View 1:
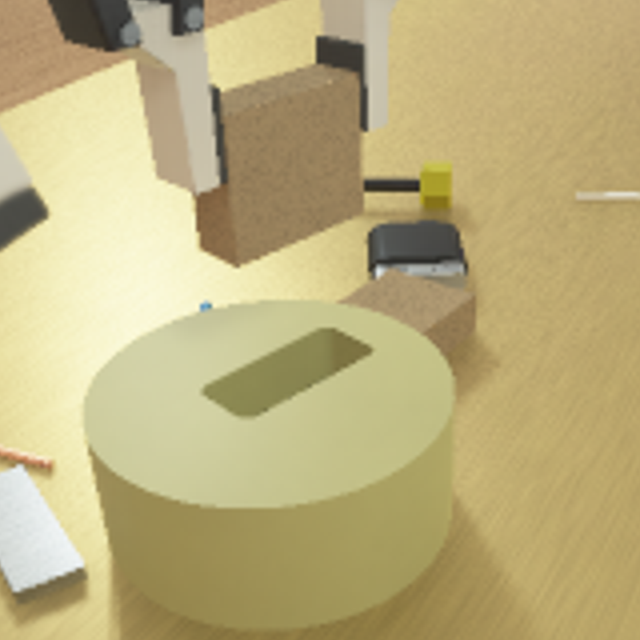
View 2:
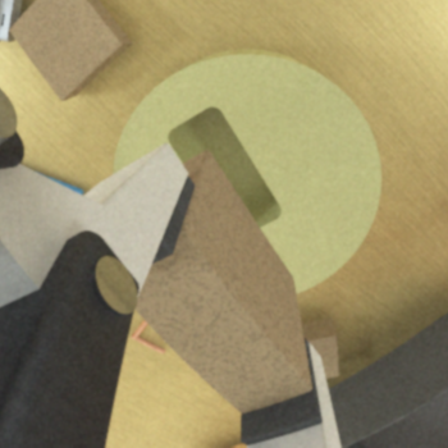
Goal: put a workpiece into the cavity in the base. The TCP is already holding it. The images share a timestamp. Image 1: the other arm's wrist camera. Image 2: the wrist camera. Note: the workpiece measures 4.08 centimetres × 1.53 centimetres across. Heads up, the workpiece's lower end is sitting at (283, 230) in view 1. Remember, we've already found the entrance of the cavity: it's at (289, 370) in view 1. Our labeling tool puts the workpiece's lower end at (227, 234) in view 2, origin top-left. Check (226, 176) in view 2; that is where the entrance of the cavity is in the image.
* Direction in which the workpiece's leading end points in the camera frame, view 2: [0.01, -0.24, 0.97]
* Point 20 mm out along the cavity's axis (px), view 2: (222, 201)
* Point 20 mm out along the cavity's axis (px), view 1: (283, 302)
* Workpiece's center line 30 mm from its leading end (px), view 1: (275, 112)
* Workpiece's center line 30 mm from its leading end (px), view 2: (219, 318)
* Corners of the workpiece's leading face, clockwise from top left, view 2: (152, 180), (208, 148), (294, 279), (243, 302)
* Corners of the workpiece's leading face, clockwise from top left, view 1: (197, 249), (324, 197), (366, 213), (237, 268)
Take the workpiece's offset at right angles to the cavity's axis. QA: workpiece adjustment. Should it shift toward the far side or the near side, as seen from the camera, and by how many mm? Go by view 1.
Far side, 2.2 mm
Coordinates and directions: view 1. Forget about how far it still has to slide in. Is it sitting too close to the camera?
Yes
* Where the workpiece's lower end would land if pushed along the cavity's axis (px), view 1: (294, 374)
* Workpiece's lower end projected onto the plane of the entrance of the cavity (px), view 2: (233, 173)
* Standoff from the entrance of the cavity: 40.9 mm
